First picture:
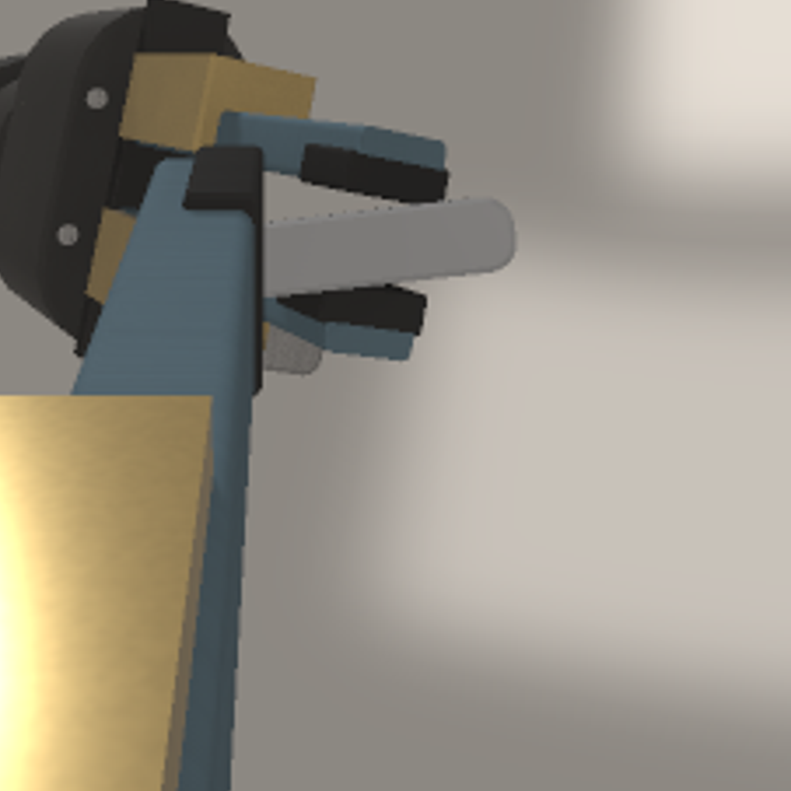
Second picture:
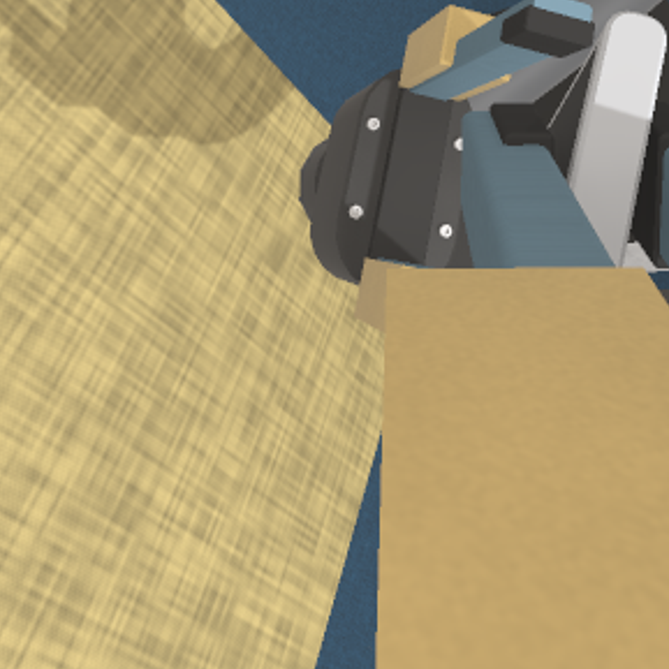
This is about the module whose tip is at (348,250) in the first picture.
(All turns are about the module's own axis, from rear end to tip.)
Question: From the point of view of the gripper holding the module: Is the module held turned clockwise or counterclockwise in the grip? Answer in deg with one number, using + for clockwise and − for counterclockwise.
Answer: 17.6
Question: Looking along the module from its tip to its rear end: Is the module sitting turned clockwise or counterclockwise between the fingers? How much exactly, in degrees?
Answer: 17.6° counterclockwise
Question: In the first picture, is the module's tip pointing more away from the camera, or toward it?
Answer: toward
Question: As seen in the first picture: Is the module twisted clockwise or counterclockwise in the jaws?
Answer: counterclockwise
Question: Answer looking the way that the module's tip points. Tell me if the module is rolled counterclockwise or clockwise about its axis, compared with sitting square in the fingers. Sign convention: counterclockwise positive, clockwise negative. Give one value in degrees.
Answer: -17.6
